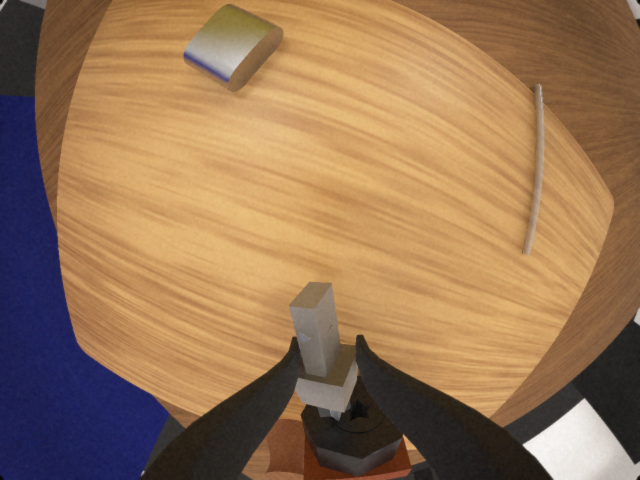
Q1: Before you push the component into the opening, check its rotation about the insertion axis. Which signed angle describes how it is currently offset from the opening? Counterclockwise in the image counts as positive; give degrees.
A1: -22°

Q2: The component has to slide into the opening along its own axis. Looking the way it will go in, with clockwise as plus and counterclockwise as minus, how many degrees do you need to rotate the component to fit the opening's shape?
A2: -22°

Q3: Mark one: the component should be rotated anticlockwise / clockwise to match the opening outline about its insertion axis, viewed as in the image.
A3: anticlockwise

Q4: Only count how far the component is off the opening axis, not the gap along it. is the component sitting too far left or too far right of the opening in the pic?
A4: too far left

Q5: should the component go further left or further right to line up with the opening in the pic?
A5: further right

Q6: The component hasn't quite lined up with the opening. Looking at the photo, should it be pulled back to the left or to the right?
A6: It should be pulled back to the right.

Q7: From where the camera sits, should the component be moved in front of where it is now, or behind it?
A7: behind

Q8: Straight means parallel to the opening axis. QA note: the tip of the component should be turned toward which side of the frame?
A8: Left
